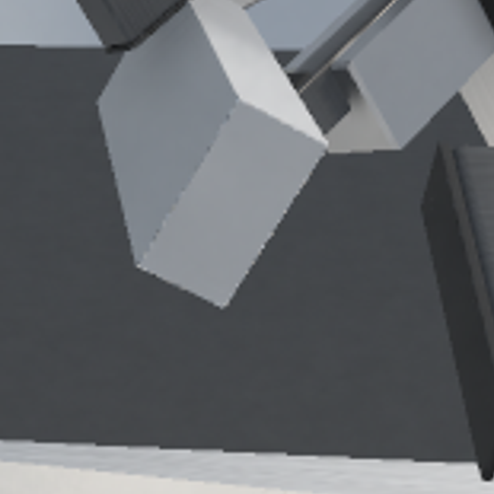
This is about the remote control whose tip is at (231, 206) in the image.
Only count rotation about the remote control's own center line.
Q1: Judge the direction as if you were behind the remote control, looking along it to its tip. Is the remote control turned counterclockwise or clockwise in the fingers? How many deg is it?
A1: clockwise, 30 degrees
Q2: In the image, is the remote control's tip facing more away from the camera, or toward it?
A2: toward
